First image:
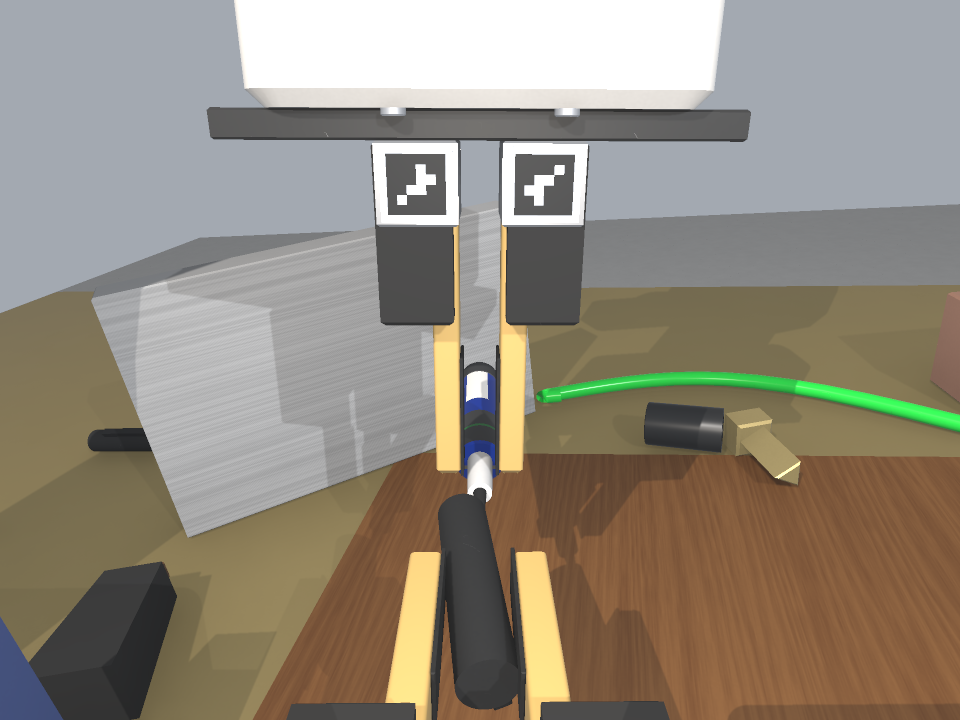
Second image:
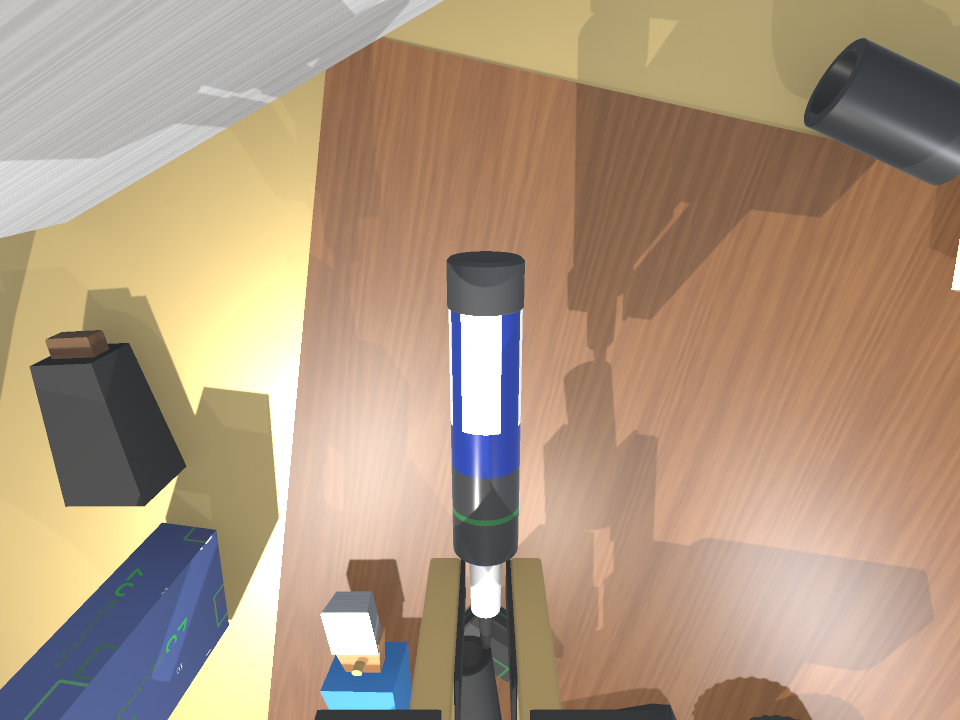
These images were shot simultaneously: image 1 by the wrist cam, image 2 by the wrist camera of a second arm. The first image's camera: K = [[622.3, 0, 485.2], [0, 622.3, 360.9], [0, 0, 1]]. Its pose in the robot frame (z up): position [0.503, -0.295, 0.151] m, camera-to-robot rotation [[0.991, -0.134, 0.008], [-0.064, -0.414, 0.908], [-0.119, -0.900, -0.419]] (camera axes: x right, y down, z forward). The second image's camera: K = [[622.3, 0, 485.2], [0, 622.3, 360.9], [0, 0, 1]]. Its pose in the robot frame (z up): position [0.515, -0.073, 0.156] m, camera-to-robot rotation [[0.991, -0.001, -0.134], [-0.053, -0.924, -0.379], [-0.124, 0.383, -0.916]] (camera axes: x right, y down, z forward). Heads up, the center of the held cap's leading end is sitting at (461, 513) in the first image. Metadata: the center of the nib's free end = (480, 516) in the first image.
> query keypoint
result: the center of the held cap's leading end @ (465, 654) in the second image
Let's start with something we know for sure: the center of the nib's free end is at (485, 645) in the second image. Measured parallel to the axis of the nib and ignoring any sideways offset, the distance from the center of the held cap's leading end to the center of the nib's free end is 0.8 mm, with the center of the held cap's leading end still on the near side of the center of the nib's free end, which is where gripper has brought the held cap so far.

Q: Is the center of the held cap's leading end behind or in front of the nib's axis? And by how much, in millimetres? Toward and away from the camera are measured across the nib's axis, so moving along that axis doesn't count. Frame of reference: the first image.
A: in front, 1.5 mm

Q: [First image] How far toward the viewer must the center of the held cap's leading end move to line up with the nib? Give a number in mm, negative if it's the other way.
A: -1.5

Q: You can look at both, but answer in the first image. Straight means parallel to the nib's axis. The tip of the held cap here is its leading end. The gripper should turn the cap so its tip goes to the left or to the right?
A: So the tip goes to the right.

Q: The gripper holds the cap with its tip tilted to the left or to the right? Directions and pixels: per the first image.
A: The tip is tilted to the left.

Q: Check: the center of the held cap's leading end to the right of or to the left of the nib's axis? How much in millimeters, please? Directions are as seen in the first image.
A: left, 4.3 mm

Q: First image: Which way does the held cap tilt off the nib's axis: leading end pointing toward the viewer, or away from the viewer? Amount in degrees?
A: toward, 1.0 degrees

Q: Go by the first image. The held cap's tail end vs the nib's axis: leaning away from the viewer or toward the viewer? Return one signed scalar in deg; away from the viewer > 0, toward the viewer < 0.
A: 1.0

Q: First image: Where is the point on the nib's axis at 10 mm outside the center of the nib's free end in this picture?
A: (480, 544)

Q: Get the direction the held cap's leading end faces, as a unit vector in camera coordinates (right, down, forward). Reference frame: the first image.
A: [-0.13, -0.38, 0.92]

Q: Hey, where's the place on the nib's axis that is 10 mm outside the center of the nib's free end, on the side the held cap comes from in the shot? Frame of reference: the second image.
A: (485, 682)

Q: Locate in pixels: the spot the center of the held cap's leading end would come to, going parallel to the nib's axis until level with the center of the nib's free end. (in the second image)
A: (465, 651)

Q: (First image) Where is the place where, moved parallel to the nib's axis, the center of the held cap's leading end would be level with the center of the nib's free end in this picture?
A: (461, 511)

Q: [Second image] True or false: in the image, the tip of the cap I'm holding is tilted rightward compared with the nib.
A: False

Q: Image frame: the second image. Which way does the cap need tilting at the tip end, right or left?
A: Right

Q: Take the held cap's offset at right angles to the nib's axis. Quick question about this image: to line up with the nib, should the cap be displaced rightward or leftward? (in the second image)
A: It should be displaced rightward.

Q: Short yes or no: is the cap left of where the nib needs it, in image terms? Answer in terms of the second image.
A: Yes
